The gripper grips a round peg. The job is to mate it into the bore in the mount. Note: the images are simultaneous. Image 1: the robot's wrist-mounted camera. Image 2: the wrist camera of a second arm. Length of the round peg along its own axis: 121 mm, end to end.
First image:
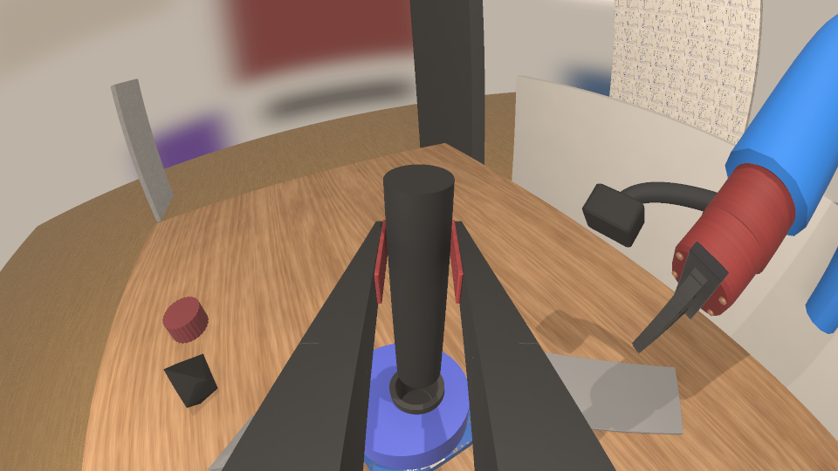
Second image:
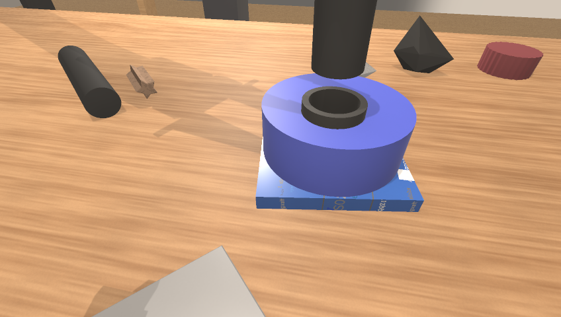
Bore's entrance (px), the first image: [416, 386]
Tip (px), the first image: [418, 369]
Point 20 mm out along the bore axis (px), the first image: [414, 369]
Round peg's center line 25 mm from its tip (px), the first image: [418, 345]
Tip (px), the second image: [337, 66]
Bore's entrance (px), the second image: [334, 100]
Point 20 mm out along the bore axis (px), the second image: [339, 64]
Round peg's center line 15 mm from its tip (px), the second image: [341, 35]
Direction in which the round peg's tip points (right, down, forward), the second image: [0.03, 0.73, 0.68]
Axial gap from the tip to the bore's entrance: 19.5 mm
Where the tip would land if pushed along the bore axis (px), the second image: [332, 102]
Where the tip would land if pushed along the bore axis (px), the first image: [420, 385]
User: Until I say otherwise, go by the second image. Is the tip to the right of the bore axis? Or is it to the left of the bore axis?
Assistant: Left
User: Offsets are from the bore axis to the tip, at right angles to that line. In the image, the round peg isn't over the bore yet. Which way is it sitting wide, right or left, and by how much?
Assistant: Left, 0.9 mm
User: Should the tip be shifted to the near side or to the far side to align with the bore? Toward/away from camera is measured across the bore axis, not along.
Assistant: Far side
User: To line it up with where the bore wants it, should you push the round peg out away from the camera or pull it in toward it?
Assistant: Push out
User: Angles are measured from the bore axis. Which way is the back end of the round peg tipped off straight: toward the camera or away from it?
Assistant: The back end is tipped toward the camera.
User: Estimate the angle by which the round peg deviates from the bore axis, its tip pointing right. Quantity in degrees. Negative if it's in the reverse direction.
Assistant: 1
